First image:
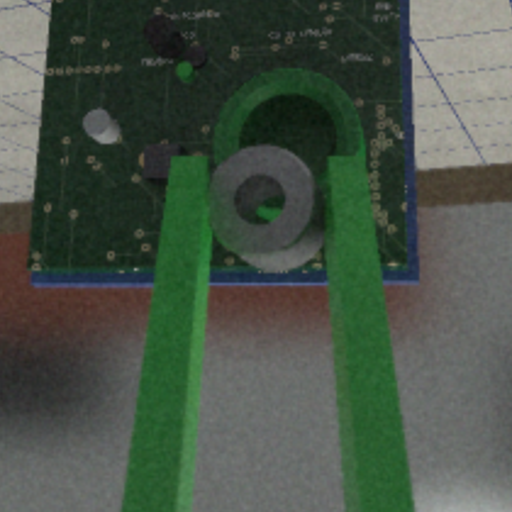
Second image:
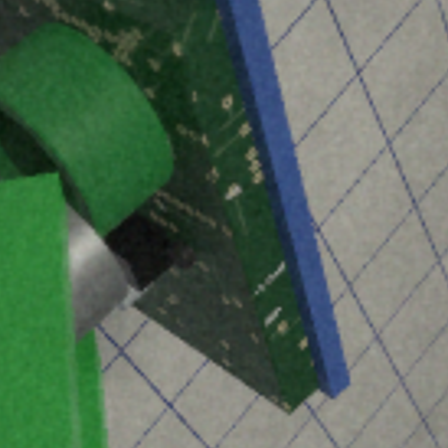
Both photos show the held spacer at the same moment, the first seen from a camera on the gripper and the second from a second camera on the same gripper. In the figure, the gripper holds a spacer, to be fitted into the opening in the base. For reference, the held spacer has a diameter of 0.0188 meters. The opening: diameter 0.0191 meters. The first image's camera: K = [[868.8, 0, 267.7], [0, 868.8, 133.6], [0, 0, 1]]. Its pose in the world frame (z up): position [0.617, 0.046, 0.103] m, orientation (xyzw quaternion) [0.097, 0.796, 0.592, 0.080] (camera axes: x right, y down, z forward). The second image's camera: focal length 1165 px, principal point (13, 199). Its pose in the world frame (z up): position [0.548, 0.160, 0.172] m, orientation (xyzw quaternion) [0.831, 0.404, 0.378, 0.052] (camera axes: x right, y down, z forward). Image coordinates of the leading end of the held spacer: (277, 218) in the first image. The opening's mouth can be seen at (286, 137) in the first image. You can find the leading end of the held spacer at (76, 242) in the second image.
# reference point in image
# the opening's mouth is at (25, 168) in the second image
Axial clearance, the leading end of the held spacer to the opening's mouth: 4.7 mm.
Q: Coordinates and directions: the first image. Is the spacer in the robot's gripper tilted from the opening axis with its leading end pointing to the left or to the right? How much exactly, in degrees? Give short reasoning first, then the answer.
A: Leading end at (277, 218)
10 mm back along its center line: (266, 206)
If it were straight, that would be at (268, 207)
The difference has a component of 2.0 px to the left
At about 5.85 px/mm, that's 2.0 / 5.85 = 0.3 mm
Its rear end leans asin(0.3 / 10) = 2° that way, so its leading end points to the right
Answer: Right, 2°

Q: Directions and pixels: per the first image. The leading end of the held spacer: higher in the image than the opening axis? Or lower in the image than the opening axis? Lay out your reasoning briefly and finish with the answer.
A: Leading end at (277, 218), opening at (286, 137)
Gap along the axis ≈ 4.7 mm
Pushed straight in, it lands at (281, 223)
Its miss has a component of 85.9 px toward the bottom of the picture
Scale that way ≈ 5.2 px/mm
Offset = 85.9 / 5.2 = 16.5 mm
Answer: Lower
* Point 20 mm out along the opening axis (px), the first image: (268, 104)
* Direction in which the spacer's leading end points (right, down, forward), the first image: [0.20, 0.29, 0.94]
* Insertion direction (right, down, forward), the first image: [0.17, 0.28, 0.94]
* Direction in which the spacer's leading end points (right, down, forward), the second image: [0.73, -0.63, 0.25]
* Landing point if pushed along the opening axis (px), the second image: (103, 219)

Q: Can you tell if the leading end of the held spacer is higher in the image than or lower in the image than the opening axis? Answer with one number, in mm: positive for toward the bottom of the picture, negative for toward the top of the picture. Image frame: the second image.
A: 12.0

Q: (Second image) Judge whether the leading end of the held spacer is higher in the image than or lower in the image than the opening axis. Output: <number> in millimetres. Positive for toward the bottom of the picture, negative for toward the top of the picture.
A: 12.0

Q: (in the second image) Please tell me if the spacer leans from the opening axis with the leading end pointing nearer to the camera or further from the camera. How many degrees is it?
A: Nearer, 2°

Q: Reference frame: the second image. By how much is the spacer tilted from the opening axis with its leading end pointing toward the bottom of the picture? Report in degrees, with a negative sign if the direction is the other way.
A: -1
